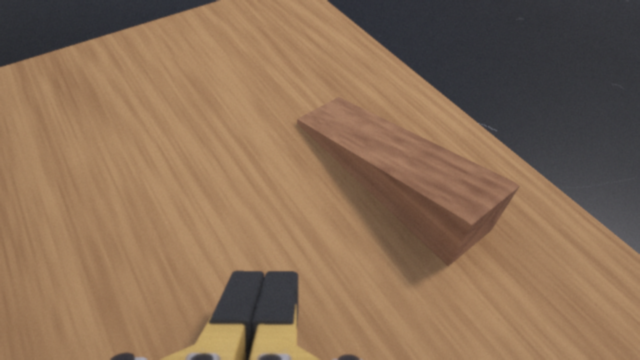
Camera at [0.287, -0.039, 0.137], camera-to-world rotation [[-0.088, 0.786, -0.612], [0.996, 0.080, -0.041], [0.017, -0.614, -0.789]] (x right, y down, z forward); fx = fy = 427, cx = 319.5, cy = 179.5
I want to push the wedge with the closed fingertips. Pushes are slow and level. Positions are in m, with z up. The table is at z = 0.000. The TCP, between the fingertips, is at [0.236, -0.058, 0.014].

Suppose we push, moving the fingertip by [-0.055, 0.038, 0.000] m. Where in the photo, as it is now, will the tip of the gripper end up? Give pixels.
[390, 165]

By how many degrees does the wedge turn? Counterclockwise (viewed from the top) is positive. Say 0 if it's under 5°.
-18

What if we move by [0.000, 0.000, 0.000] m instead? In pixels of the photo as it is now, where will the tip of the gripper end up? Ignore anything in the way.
[265, 294]

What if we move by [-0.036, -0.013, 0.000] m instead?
[245, 194]

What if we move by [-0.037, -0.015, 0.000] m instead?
[239, 192]
